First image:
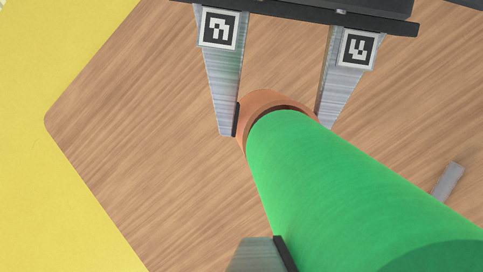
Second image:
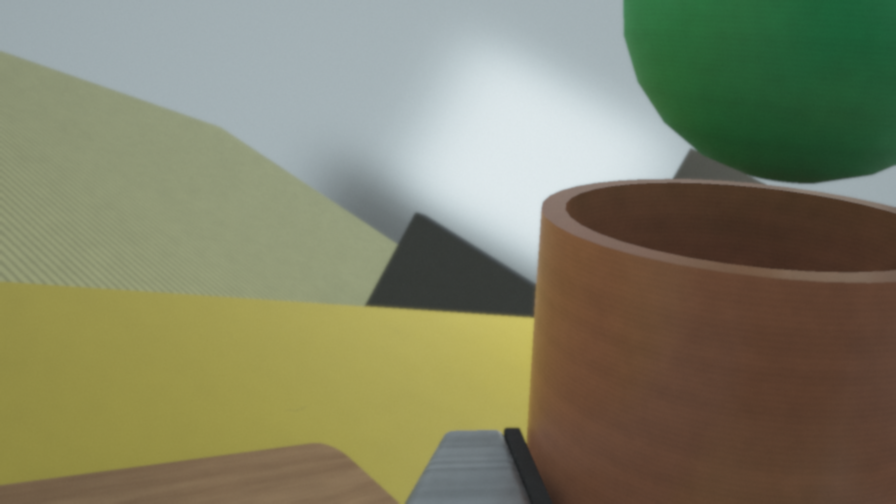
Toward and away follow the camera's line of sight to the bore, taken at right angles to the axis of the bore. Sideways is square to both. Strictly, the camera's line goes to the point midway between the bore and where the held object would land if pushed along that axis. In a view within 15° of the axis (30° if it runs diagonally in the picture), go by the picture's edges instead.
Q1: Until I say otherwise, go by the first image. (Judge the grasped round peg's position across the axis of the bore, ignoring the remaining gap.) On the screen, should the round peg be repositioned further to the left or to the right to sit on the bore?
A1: It should be repositioned further to the right.
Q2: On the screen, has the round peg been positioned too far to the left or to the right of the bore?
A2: It has been positioned too far to the left.
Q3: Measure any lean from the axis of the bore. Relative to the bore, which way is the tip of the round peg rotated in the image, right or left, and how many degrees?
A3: Right, 2 degrees
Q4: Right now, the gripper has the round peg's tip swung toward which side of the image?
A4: Right
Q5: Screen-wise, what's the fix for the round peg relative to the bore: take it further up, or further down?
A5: Take it further down on the screen.
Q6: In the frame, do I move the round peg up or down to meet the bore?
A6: down
